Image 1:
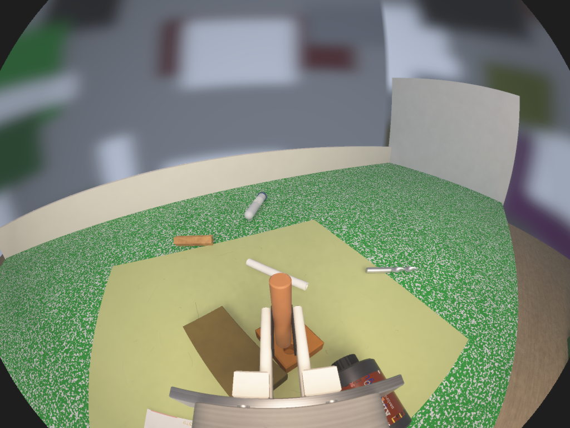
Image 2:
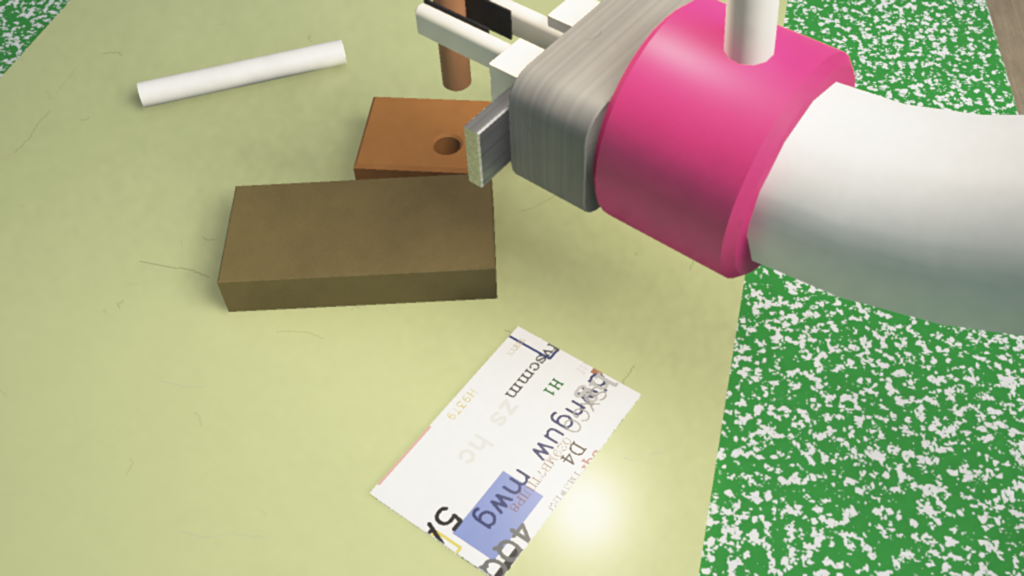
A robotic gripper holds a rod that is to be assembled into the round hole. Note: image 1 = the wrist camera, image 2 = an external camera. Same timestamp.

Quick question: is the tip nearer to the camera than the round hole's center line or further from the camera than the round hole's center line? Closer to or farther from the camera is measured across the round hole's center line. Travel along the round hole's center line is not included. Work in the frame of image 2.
Nearer
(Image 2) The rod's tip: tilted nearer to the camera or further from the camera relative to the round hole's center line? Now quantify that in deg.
1° further
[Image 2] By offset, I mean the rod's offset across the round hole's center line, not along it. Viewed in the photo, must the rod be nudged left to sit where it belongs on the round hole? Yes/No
Yes
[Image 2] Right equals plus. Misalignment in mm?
6.4 mm
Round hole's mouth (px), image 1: (289, 348)
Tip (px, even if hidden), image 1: (283, 342)
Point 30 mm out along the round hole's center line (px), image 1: (290, 333)
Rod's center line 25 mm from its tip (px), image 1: (282, 325)
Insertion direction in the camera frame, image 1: [0.00, 0.90, 0.44]
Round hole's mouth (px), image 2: (446, 144)
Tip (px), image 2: (457, 82)
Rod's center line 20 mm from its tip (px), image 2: (452, 40)
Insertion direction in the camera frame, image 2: [0.04, 0.64, 0.76]
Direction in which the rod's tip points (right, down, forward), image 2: [0.04, 0.63, 0.78]
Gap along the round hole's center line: 43.7 mm
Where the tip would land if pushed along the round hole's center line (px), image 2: (464, 167)
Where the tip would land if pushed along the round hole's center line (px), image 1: (283, 362)
